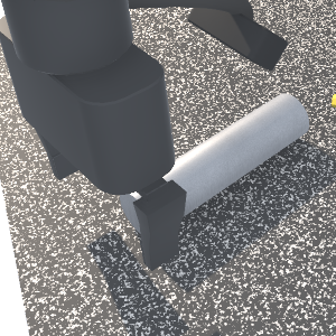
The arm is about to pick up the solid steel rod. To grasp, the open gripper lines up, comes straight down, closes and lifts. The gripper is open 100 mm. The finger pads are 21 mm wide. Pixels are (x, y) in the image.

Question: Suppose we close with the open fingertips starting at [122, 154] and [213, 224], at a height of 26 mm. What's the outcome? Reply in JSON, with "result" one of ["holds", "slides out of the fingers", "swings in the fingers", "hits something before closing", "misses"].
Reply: {"result": "slides out of the fingers"}
